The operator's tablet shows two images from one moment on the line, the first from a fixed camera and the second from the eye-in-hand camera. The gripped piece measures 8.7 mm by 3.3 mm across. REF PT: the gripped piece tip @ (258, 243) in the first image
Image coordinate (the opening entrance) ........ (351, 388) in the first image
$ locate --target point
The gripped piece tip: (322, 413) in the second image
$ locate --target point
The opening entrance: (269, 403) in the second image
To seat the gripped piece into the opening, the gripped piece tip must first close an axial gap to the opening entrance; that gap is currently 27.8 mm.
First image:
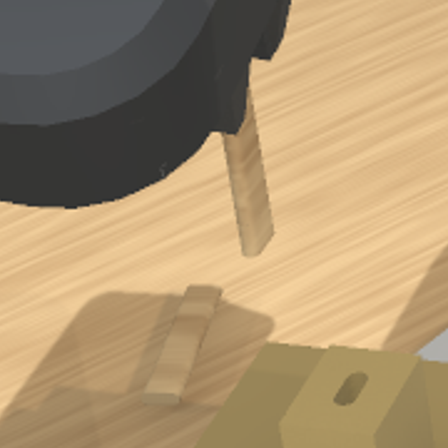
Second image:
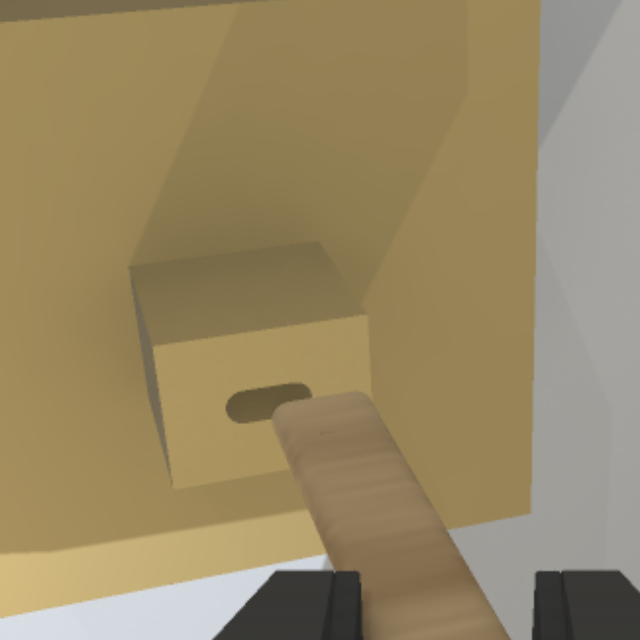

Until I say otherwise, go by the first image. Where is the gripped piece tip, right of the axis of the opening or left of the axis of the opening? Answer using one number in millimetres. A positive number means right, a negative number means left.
-11.4

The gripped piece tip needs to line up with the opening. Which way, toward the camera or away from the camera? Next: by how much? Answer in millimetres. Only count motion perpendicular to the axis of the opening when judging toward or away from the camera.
6.3 mm toward

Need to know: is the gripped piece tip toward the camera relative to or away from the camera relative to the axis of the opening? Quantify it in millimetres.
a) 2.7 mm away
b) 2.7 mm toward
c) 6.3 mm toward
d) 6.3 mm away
d

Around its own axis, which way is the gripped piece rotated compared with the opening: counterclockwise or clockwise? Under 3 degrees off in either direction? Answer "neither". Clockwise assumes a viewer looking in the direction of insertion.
neither

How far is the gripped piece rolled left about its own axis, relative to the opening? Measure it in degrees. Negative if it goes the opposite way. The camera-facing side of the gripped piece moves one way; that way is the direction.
0.0

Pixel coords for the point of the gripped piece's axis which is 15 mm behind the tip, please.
(245, 166)

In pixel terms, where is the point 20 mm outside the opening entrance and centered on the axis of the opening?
(335, 290)

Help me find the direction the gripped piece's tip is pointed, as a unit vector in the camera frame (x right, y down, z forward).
[0.11, 0.91, 0.40]

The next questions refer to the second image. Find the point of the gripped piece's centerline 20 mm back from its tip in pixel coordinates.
(386, 540)

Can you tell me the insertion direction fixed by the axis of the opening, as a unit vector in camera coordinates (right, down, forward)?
[-0.31, -0.48, 0.82]

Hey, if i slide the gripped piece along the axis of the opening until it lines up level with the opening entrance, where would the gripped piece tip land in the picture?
(259, 290)

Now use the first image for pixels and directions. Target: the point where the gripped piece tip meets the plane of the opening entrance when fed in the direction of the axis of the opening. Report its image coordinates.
(281, 379)
